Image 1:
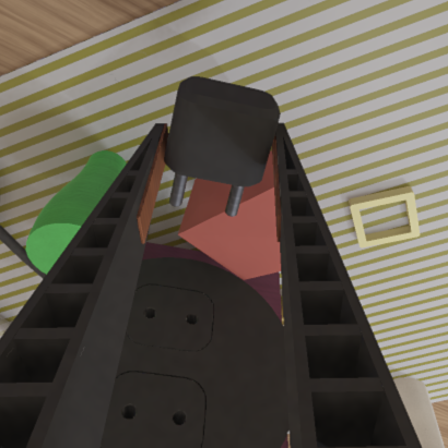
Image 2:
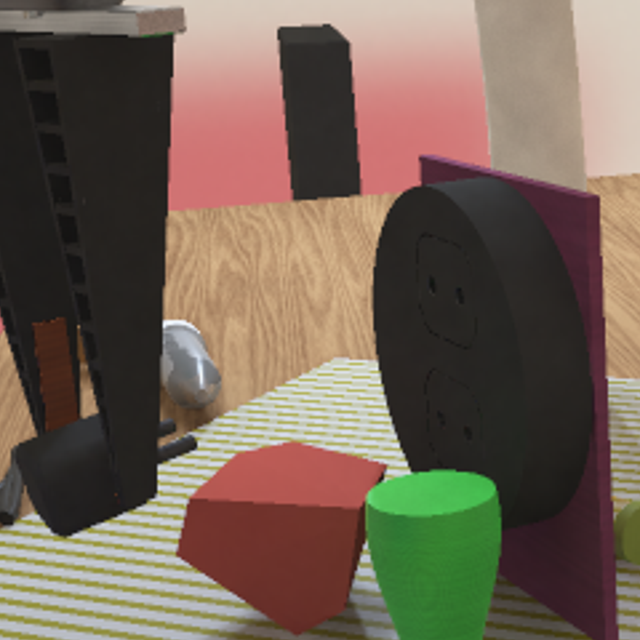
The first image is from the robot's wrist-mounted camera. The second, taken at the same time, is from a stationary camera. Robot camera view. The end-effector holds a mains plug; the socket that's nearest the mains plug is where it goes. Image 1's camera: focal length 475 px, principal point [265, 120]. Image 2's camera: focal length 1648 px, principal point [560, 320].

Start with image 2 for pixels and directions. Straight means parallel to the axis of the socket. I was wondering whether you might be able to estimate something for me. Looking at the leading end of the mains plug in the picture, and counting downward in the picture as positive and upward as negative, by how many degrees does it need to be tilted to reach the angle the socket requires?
+10.8°
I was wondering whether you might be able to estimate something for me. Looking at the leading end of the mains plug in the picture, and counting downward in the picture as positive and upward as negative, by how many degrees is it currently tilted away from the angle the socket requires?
-10.8°
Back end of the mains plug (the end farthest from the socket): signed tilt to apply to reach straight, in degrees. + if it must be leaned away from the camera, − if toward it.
-3.0°
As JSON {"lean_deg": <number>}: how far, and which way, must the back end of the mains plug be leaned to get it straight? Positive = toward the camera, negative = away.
{"lean_deg": 3.0}
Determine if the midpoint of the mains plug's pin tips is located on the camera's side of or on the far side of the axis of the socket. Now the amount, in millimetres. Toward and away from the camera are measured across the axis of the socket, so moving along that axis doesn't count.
5 mm to the camera's side
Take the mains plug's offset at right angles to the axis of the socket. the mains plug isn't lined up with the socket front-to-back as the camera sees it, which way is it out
forward, toward the camera
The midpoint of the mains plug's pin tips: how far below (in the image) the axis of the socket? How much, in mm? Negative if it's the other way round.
-14
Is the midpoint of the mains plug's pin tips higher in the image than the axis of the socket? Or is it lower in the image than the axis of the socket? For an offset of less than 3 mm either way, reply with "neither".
higher
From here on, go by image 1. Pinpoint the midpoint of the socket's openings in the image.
[171, 315]
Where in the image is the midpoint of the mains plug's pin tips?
[203, 208]
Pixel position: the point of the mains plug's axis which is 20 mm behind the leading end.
[215, 157]
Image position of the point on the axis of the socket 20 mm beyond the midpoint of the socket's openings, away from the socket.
[178, 287]
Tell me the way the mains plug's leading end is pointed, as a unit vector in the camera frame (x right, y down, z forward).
[-0.25, 0.91, 0.34]
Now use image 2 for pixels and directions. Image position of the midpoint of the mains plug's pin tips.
[184, 432]
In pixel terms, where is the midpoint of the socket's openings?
[454, 427]
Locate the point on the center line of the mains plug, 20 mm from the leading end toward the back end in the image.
[115, 460]
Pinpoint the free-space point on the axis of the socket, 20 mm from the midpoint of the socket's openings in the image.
[393, 440]
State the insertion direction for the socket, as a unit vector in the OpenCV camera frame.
[0.87, -0.16, 0.46]
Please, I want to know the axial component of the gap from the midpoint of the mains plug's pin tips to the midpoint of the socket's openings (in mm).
82
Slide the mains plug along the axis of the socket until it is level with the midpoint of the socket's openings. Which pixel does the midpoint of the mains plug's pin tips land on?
[451, 380]
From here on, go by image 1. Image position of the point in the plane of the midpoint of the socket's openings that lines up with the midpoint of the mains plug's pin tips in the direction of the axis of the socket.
[165, 346]
